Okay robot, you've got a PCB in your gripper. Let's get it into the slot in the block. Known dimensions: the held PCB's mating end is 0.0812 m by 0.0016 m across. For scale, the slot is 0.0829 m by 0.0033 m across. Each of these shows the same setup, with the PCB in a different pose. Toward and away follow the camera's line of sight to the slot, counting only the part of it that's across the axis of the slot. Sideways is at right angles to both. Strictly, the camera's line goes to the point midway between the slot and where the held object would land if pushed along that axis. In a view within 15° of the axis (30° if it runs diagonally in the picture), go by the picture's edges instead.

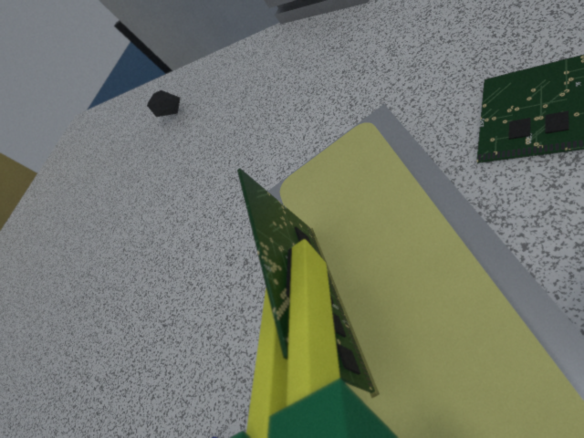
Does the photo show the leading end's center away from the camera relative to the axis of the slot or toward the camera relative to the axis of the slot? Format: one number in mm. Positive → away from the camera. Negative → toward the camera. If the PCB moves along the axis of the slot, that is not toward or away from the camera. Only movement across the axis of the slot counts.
0.0
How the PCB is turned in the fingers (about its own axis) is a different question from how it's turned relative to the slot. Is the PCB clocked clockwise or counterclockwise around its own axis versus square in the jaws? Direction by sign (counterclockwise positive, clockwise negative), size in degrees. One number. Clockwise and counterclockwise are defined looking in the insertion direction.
0
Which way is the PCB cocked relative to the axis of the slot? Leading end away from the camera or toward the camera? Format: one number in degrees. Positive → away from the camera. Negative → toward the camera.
0
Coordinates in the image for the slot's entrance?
(336, 298)
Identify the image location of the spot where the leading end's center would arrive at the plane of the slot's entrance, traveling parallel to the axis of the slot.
(337, 297)
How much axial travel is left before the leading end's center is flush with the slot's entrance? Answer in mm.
1.4 mm

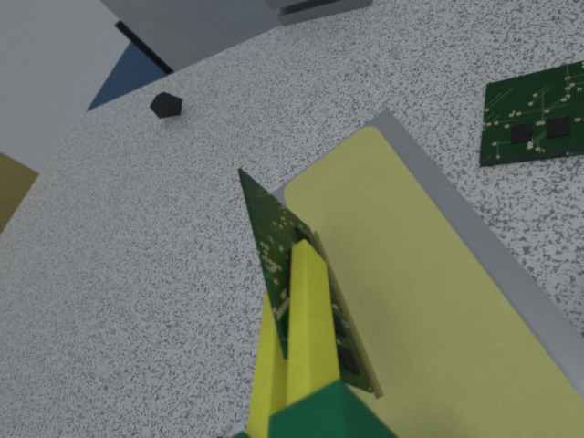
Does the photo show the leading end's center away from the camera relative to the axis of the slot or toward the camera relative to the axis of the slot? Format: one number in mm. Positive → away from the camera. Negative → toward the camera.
0.0
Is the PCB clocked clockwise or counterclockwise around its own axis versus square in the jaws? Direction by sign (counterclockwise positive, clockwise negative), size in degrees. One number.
0
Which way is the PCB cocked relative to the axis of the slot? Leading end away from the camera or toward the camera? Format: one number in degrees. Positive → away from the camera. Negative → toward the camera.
0
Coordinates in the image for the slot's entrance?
(341, 300)
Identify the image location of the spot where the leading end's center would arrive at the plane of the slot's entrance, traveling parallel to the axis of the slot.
(341, 300)
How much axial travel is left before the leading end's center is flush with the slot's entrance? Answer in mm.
4.8 mm

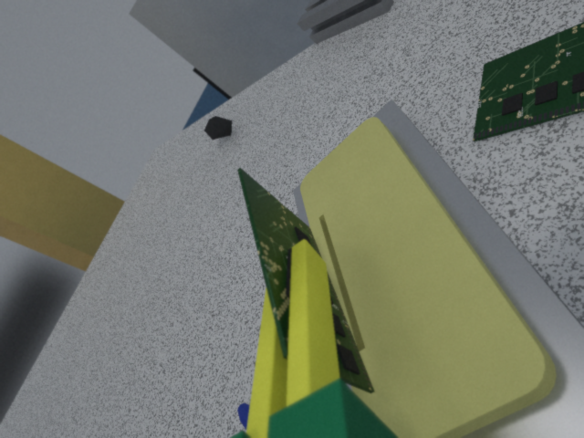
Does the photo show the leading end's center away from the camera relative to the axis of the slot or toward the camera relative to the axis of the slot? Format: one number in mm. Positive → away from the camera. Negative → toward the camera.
-16.2
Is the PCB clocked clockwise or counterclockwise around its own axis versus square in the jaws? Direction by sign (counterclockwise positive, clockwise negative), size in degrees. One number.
0
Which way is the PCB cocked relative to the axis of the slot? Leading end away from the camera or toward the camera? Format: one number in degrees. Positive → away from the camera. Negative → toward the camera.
12
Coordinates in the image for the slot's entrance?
(337, 271)
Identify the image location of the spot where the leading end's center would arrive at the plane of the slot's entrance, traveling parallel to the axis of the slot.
(347, 303)
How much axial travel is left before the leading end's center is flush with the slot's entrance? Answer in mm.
8.2 mm

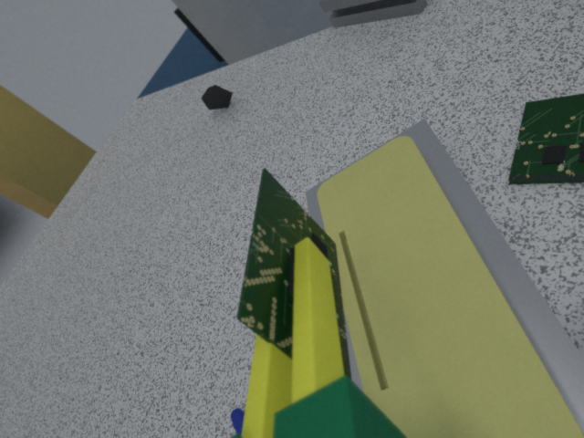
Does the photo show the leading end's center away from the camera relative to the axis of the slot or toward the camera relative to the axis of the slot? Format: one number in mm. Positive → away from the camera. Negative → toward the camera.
-12.1
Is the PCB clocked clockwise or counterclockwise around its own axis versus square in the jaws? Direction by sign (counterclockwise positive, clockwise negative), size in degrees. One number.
-6
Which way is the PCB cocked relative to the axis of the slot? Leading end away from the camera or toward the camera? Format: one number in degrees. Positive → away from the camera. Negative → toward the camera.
-12
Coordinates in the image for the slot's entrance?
(359, 297)
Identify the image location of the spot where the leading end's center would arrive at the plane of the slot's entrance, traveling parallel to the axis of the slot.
(367, 326)
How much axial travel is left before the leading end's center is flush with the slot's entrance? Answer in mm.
21.6 mm

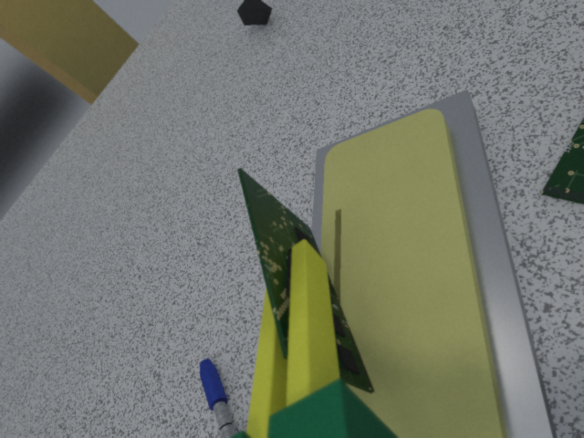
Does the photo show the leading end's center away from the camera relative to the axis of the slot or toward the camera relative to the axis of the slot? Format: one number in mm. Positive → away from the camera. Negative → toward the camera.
-2.2
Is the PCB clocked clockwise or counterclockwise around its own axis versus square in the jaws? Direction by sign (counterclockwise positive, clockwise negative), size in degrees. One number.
0
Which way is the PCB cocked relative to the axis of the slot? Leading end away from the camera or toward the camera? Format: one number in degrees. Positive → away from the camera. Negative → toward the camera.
0
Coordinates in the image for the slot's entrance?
(336, 290)
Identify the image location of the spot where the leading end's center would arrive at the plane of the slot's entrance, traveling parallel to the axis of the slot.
(337, 297)
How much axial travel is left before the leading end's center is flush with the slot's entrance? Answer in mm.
1.4 mm

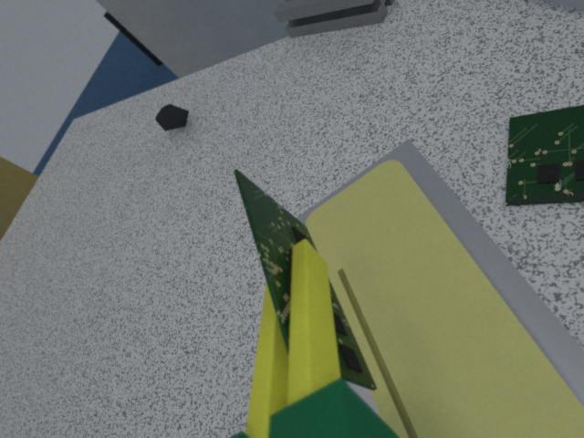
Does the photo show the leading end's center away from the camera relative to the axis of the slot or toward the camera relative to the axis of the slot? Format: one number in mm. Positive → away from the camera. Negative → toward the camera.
14.6
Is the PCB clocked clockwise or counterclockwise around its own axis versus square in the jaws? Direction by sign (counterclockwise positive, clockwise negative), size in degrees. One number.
1
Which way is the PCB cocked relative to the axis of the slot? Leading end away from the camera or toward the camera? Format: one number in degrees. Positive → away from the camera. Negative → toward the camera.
0
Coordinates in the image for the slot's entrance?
(372, 345)
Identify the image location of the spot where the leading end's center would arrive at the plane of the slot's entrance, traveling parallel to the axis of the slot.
(357, 310)
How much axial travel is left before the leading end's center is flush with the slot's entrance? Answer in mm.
22.0 mm

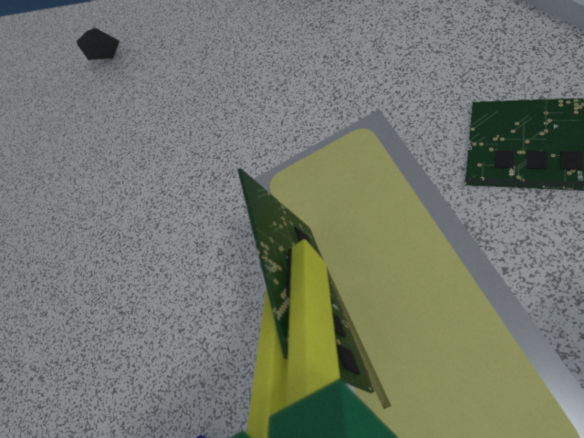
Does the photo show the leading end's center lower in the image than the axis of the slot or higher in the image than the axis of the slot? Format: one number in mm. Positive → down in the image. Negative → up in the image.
-3.3
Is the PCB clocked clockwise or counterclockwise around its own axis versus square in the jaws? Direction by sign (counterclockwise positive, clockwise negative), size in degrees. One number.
0
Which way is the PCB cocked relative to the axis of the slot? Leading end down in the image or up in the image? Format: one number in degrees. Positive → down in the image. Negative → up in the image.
8
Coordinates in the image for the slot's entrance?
(343, 310)
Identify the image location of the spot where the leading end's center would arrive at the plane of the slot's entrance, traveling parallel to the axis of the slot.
(341, 302)
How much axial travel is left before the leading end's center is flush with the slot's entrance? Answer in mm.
11.6 mm

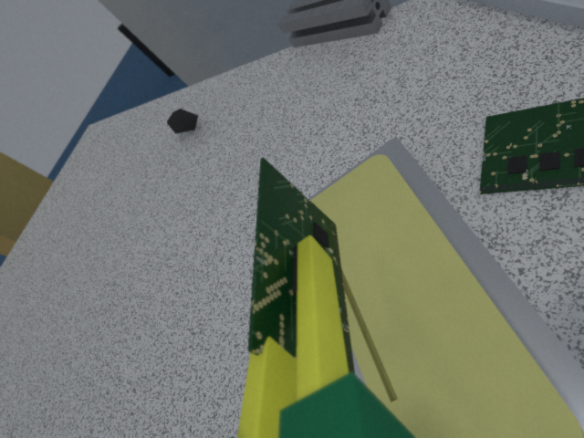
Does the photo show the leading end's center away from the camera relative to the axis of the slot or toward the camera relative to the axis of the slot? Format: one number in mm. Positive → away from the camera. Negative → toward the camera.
-10.3
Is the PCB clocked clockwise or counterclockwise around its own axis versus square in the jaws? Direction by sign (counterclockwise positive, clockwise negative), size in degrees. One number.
-12
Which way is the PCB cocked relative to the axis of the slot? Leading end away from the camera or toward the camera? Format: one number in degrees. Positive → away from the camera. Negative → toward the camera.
-7
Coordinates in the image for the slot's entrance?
(357, 314)
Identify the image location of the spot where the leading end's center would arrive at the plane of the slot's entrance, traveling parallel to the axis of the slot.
(376, 321)
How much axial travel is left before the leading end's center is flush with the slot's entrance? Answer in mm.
31.9 mm
